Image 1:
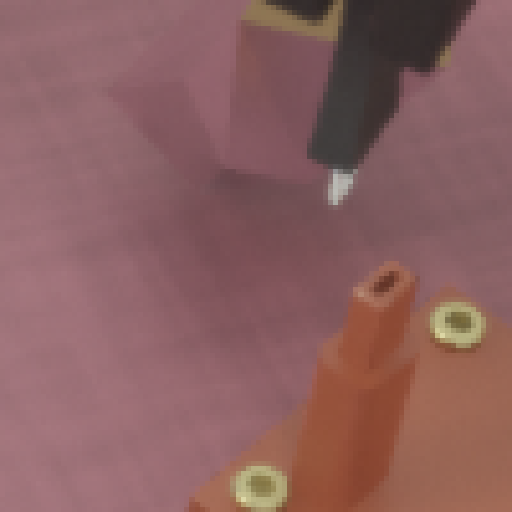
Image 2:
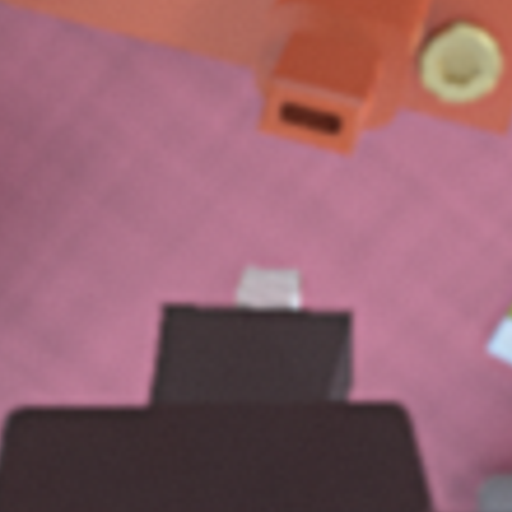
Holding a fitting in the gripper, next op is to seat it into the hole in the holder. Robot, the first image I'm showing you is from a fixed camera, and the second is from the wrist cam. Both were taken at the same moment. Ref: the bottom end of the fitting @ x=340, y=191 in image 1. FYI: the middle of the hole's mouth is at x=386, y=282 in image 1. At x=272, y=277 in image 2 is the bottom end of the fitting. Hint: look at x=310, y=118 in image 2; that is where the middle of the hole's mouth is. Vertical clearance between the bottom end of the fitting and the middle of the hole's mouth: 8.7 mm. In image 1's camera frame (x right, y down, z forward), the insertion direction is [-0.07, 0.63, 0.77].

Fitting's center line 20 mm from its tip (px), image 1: x=365, y=69
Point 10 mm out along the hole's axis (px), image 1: x=402, y=220
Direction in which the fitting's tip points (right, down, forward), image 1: [-0.04, 0.59, 0.81]
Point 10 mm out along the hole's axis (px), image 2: x=288, y=173
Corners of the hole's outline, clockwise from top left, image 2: x=282, y=99, x=344, y=116, x=338, y=137, x=277, y=121
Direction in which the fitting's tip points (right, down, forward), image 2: [0.15, -0.46, 0.88]
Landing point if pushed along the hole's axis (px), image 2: x=292, y=224
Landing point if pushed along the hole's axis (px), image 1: x=327, y=246
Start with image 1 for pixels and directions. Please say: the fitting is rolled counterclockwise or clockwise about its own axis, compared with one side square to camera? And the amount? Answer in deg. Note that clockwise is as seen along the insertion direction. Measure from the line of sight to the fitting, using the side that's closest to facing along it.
Hard to tell from this view: probably between 35 degrees clockwise and 10 degrees counterclockwise. A closer look or another angle would help.
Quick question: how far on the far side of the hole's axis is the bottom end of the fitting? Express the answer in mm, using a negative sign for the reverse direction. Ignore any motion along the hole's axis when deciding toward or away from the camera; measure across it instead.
3
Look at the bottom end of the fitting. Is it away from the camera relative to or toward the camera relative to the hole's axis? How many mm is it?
Away, 3 mm
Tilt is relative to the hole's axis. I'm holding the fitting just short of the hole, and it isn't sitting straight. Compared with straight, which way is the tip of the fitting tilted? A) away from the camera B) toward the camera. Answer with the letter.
A
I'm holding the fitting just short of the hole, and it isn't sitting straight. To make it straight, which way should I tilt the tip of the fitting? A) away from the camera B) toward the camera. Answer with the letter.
B
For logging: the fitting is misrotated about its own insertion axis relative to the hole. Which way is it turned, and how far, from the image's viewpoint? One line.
counterclockwise 13 degrees
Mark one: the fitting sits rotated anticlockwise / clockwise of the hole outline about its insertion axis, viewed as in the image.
anticlockwise
